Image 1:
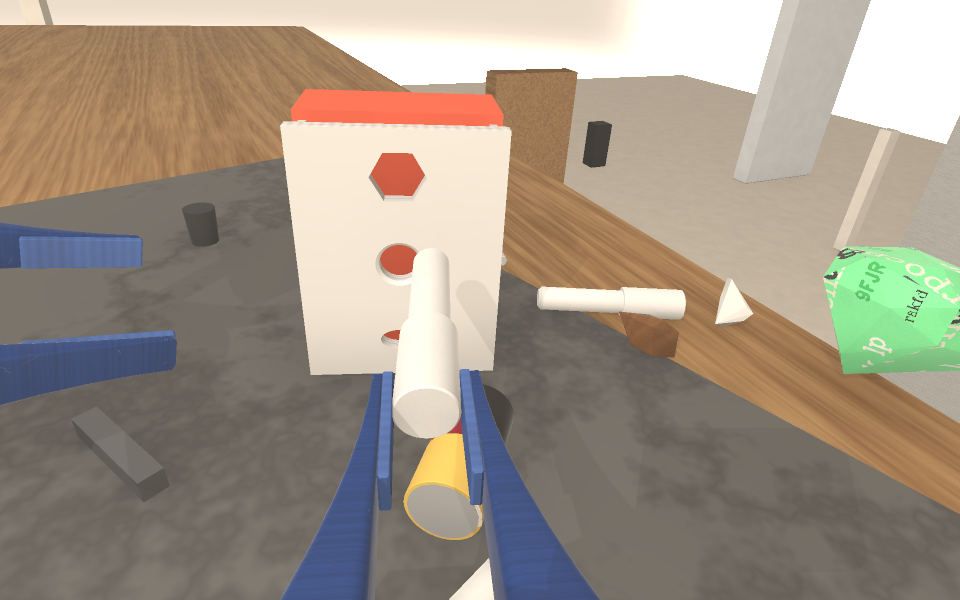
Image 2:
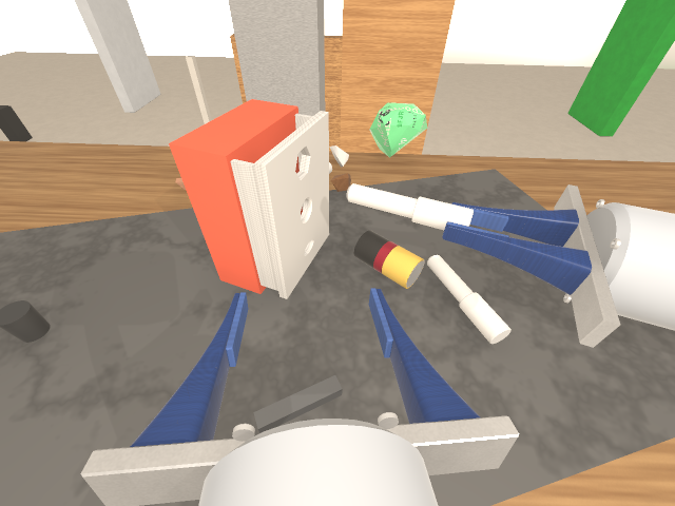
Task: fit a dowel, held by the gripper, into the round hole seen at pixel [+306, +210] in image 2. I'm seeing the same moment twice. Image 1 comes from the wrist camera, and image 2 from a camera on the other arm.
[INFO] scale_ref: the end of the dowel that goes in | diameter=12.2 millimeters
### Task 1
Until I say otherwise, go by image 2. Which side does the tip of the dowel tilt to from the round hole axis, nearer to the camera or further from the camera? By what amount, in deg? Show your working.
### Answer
If it were straight, the dowel would be seen about 74° from end-on
It's seen about 72° from end-on
Its rear end leans 74 - 72 = 2° nearer to the camera, so its tip points further from the camera
Answer: 2° further
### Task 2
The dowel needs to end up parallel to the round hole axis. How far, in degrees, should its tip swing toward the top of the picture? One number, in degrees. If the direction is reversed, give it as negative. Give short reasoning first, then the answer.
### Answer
Tip at (349, 192)
50 mm back along its center line: (424, 211)
If it were straight, that would be at (424, 209)
The difference has a component of 2.1 px toward the bottom of the picture
At about 1.65 px/mm, that's 2.1 / 1.65 = 1.3 mm
Its rear end leans asin(1.3 / 50) = 1° that way, so its tip points toward the top of the picture
Answer: -1
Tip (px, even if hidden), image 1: (431, 262)
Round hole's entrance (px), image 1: (399, 264)
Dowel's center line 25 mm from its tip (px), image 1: (430, 299)
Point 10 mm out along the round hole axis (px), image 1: (399, 277)
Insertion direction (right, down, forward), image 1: [-0.11, -0.51, 0.85]
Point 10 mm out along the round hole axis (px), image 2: (319, 213)
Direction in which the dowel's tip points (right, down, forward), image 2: [-0.91, -0.29, 0.29]
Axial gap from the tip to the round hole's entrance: 26.6 mm
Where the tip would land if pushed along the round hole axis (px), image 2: (312, 183)
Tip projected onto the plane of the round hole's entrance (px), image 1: (428, 230)
